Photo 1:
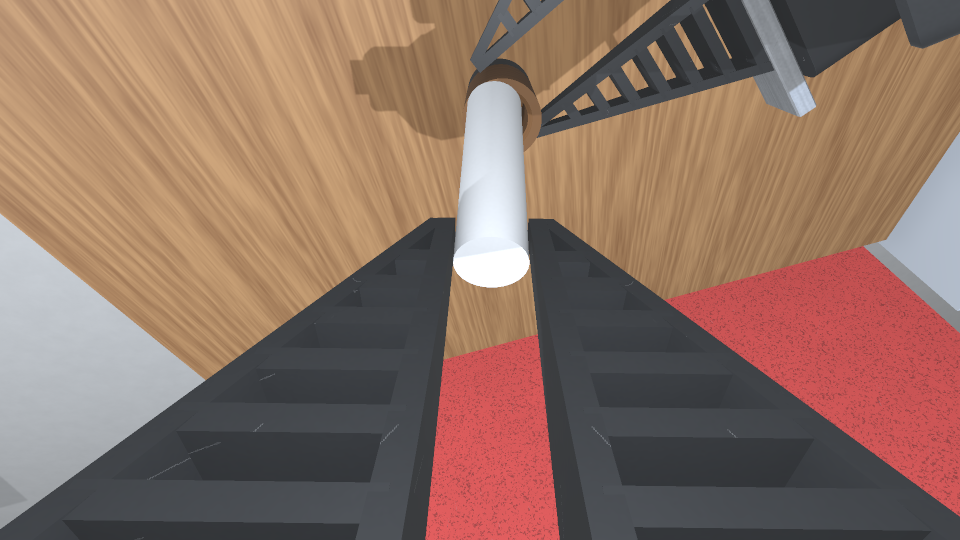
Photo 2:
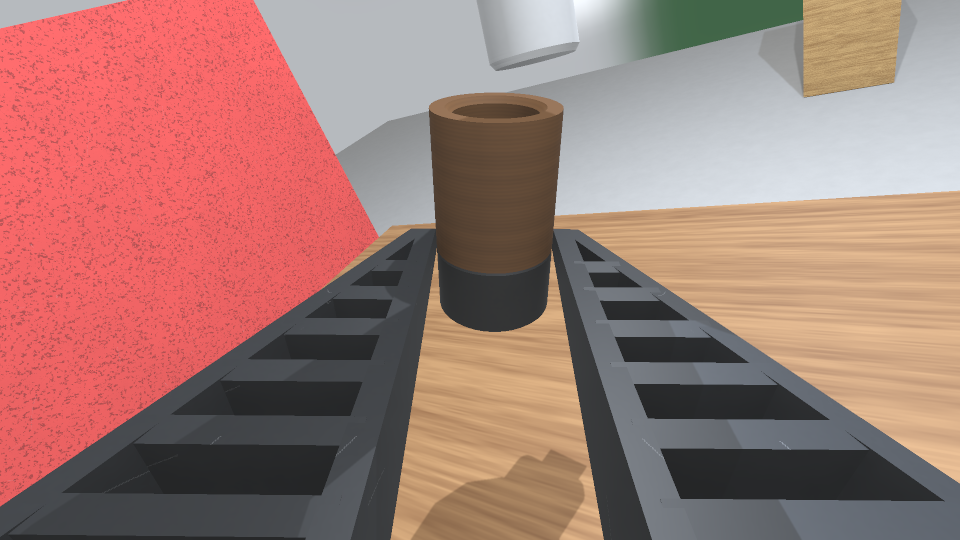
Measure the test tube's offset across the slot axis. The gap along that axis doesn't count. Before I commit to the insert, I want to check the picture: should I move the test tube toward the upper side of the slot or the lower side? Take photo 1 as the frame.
Move it toward the lower side in the picture.

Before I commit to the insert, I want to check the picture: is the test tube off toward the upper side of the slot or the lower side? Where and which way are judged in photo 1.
It's off toward the upper side in the picture.

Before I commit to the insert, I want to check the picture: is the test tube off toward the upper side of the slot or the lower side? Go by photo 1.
It's off toward the upper side in the picture.

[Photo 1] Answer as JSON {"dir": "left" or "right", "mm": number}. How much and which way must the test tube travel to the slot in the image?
{"dir": "right", "mm": 2.4}

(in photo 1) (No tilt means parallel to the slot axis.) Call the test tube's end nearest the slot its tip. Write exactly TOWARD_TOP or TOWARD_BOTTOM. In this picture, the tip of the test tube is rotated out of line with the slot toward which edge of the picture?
TOWARD_TOP
